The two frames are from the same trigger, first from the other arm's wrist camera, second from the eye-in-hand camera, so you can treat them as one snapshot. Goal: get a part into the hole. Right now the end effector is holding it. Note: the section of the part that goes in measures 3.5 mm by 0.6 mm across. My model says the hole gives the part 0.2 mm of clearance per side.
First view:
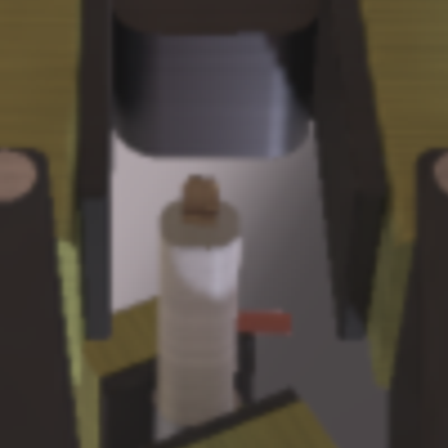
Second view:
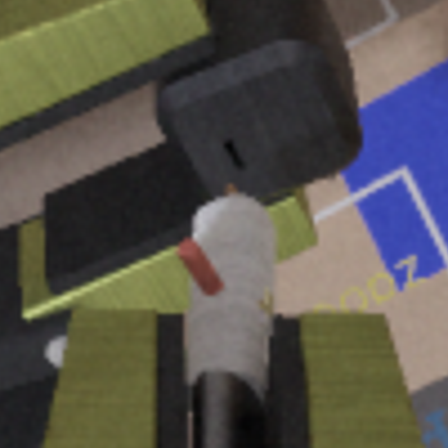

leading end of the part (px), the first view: (200, 177)
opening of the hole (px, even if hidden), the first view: (202, 127)
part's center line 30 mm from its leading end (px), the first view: (195, 395)
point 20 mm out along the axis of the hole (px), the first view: (198, 276)
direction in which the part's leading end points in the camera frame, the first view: [-0.02, -0.84, -0.55]
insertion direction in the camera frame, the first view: [-0.02, -0.81, -0.59]
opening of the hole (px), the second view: (234, 154)
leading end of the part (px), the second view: (236, 191)
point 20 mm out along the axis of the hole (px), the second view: (240, 277)
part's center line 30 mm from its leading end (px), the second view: (229, 400)
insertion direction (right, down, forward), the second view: [0.04, -0.67, 0.74]
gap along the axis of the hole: 6.3 mm
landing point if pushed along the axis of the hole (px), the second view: (234, 154)
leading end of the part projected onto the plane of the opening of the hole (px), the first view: (202, 127)
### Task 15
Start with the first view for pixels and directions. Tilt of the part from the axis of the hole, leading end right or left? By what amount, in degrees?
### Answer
0 degrees
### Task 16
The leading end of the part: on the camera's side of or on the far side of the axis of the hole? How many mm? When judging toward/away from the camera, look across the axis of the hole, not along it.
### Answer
0.0 mm
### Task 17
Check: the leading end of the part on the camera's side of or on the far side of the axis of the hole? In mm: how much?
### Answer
0.0 mm
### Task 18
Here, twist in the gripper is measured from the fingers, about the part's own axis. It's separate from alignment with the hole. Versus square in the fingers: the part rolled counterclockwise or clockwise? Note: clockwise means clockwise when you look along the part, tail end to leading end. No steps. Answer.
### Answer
counterclockwise
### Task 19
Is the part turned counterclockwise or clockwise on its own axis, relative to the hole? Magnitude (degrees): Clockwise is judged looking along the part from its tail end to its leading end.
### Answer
Can't tell exactly from this view: probably between 8 degrees clockwise and 25 degrees counterclockwise. A closer look or another angle would help.
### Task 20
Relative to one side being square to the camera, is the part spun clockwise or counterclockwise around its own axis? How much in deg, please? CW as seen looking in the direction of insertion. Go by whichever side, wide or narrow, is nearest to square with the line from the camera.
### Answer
Can't tell exactly from this view: probably between 28 degrees clockwise and 14 degrees counterclockwise. I'd look again from closer, or from another side.
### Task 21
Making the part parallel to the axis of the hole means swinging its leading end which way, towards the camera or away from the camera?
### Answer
towards
